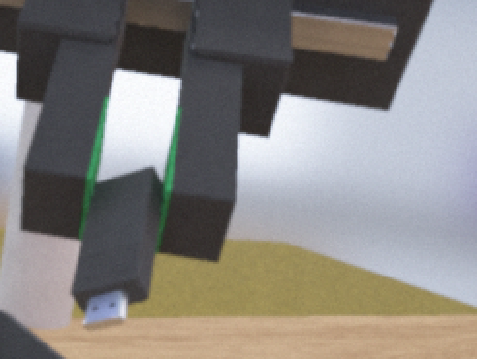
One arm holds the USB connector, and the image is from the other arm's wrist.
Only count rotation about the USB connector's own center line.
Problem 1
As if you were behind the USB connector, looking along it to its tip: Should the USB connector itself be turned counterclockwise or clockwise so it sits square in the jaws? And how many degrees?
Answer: Counterclockwise, 31.5 deg
